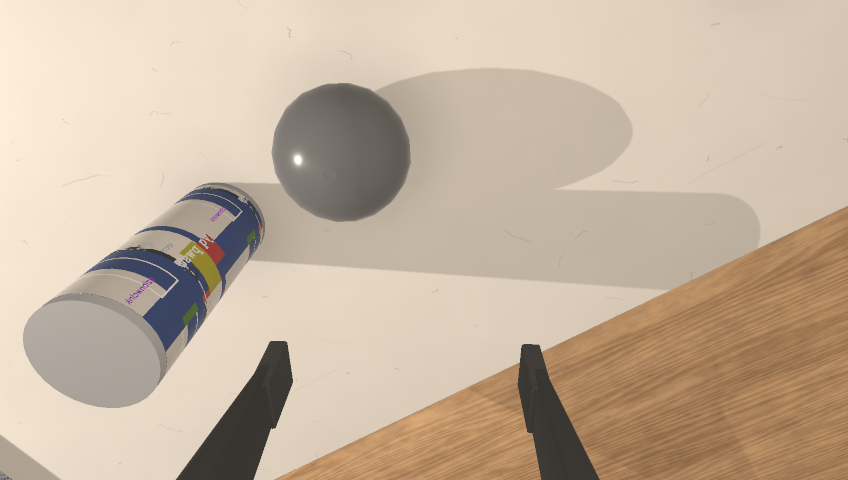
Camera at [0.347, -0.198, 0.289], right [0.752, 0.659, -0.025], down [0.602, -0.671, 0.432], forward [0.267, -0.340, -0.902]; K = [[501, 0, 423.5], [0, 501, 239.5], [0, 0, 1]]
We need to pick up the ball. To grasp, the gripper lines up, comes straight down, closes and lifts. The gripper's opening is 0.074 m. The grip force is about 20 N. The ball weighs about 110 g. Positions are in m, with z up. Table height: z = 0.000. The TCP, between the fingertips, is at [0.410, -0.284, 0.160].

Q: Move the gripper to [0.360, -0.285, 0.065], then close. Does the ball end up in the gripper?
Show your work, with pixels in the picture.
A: Open fingertips: [254, 175] and [411, 176]
Their height above the table: 0.065 m
Way in: clear.
The fingers overlap it by 0.005 m from their tips.
They meet a corner or a slope.
That's too steep for friction to hold.
Answer: No
